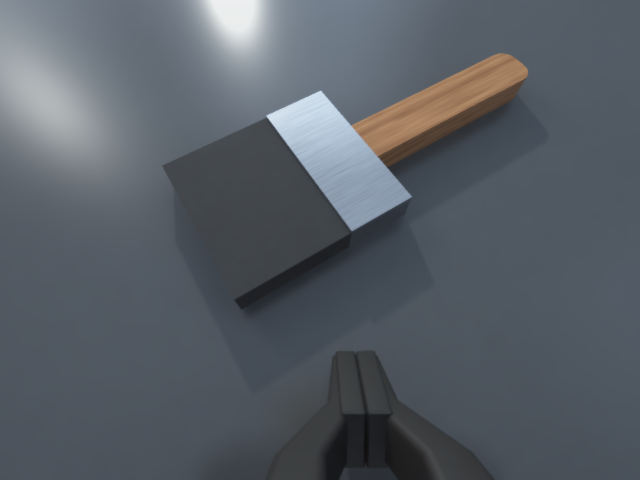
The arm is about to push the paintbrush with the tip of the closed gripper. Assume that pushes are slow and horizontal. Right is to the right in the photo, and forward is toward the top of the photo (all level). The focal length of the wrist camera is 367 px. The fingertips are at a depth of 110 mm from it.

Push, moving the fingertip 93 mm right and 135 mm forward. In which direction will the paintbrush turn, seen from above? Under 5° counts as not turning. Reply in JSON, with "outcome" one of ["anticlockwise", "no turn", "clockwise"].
{"outcome": "no turn"}
